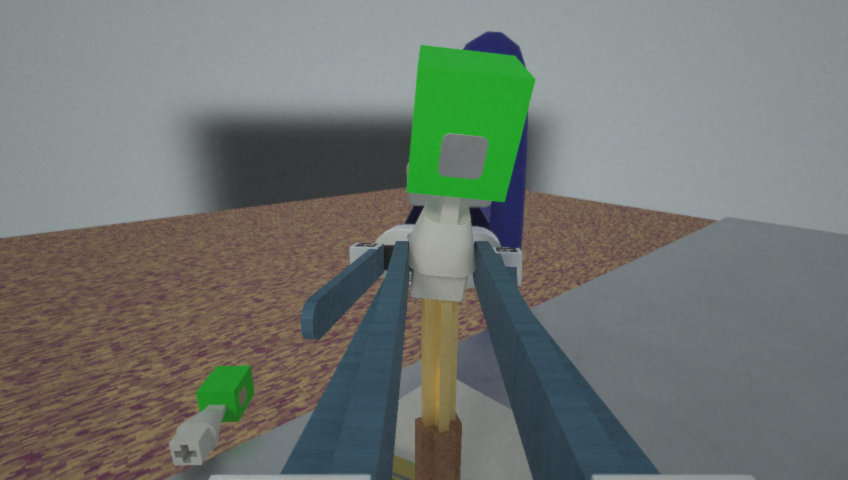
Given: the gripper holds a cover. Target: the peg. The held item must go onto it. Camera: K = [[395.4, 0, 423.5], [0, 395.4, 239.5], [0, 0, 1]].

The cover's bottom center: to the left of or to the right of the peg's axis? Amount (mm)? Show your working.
Bottom at (436, 282), peg at (440, 295)
Gap along the axis ≈ 5.8 mm
Pushed straight on, it lands at (436, 296)
Its miss has a component of 3.9 px left
Scale that way ≈ 2.68 px/mm
Offset = 3.9 / 2.68 = 1.5 mm
Answer: Left, 1.5 mm
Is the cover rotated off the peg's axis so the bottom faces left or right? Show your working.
Bottom at (436, 282)
50 mm back along its center line: (456, 155)
If it were straight, that would be at (437, 142)
The difference has a component of 18.2 px right
At about 3.19 px/mm, that's 18.2 / 3.19 = 5.7 mm
Its upper end leans asin(5.7 / 50) = 7° that way, so its bottom points left
Answer: Left
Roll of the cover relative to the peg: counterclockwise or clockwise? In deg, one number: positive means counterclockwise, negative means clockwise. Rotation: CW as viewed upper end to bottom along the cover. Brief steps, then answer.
Across its bottom, its midline runs from (411, 280) to (461, 284)
Matched to the peg, that would run from (412, 285) to (459, 279)
So it's rolled about 18° clockwise
Answer: -18
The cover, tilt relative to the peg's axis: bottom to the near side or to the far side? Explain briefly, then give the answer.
If it were straight, the cover would be seen about 67° from end-on
It's seen about 49° from end-on
Its upper end leans 67 - 49 = 18° to the near side, so its bottom points to the far side
Answer: Far side
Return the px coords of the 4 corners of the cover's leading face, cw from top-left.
(412, 264), (459, 268), (463, 302), (409, 297)
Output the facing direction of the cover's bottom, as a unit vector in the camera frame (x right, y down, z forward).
[-0.10, 0.81, 0.57]
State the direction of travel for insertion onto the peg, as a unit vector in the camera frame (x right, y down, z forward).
[0.00, 0.96, 0.29]
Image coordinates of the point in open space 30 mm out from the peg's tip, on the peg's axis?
(441, 217)
